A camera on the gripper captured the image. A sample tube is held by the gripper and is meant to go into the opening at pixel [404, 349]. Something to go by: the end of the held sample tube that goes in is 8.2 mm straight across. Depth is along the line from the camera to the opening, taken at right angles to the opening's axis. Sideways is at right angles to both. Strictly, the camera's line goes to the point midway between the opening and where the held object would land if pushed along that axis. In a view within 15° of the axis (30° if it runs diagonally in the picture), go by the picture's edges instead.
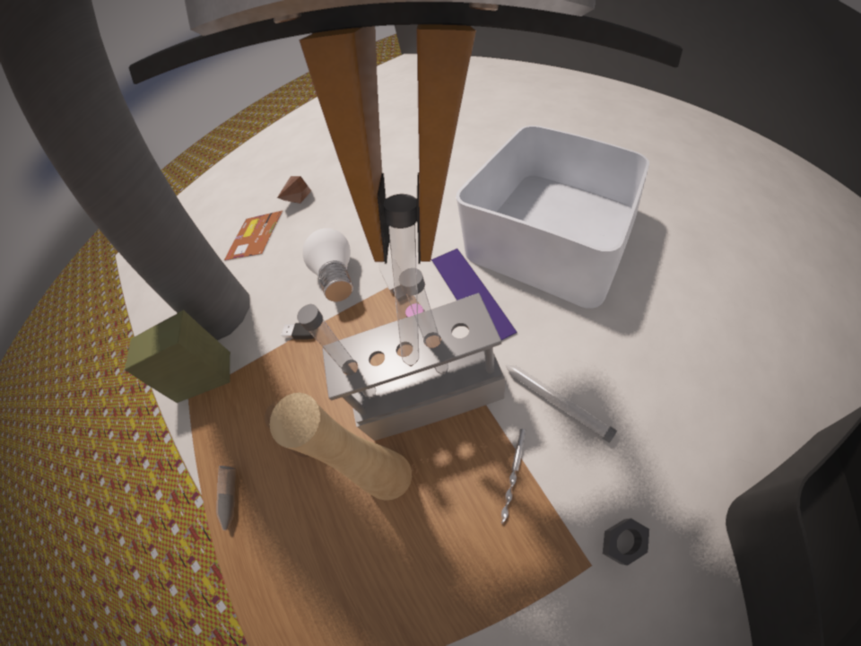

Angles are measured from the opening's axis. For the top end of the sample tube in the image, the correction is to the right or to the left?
left
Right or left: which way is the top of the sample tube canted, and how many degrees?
Right, 11 degrees
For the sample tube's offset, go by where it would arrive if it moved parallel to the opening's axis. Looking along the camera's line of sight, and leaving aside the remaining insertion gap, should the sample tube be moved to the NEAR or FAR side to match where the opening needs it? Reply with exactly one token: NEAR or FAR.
FAR
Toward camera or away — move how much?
14.3 mm away from the camera.
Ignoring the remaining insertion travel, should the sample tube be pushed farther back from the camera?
Yes.
